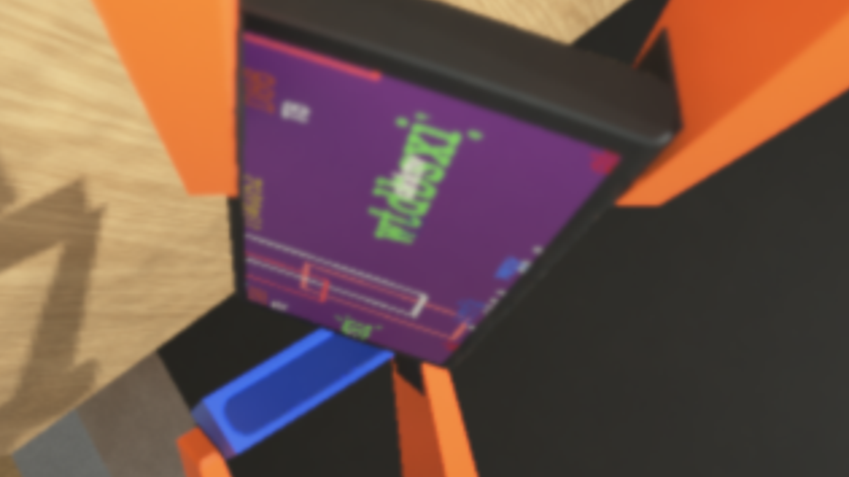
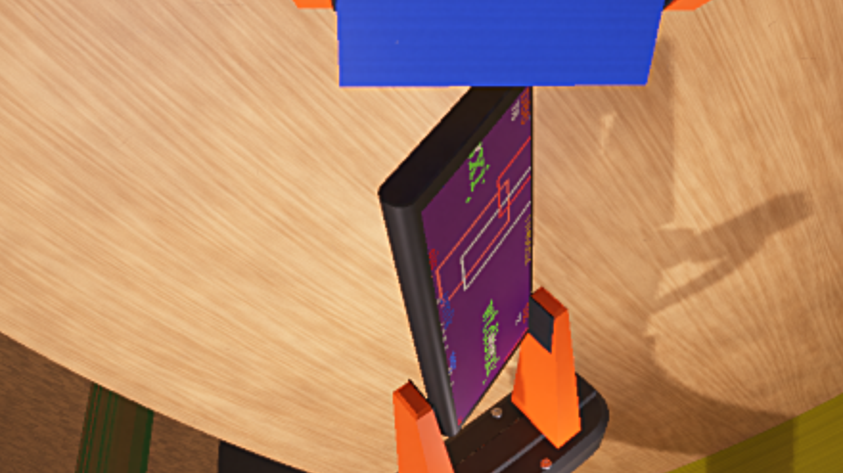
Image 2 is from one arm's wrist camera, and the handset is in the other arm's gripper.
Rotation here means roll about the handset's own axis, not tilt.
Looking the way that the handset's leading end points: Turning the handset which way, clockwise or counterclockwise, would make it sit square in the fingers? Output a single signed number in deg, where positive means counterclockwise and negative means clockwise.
19
